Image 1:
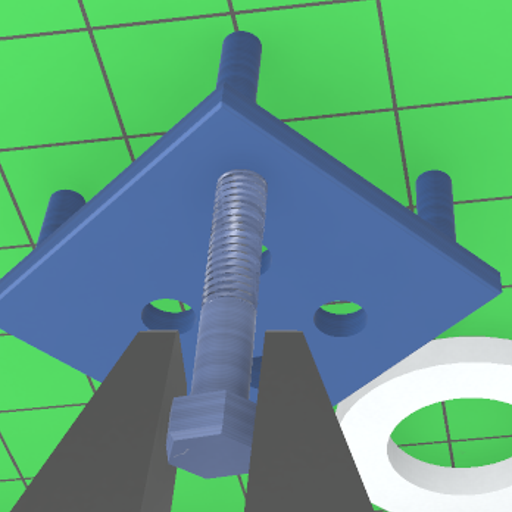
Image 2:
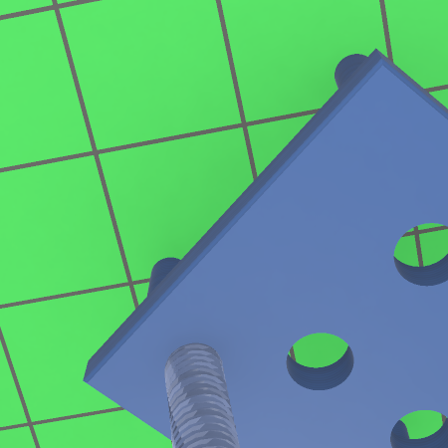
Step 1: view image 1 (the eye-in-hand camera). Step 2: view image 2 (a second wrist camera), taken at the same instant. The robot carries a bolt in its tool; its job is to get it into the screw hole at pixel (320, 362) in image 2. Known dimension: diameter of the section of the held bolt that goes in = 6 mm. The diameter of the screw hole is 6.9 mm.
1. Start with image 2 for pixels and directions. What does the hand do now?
Swing the bolt's back end 8.1 degrees left, pivoting on its tip. Shift the bolt 13 mm right. Then guide it straight in.
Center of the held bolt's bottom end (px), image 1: (242, 184)
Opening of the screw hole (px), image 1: (243, 258)
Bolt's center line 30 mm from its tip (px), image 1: (216, 425)
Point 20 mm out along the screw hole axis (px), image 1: (228, 395)
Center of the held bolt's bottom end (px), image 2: (193, 366)
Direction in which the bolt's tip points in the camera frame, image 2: [-0.15, -0.31, 0.94]
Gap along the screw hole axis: 1 mm
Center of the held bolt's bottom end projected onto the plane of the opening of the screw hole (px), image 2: (193, 363)
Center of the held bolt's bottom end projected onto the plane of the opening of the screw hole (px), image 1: (242, 180)

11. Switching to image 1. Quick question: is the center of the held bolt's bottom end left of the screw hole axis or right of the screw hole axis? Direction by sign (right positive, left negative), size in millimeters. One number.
-1

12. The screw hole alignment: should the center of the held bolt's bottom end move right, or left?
Right
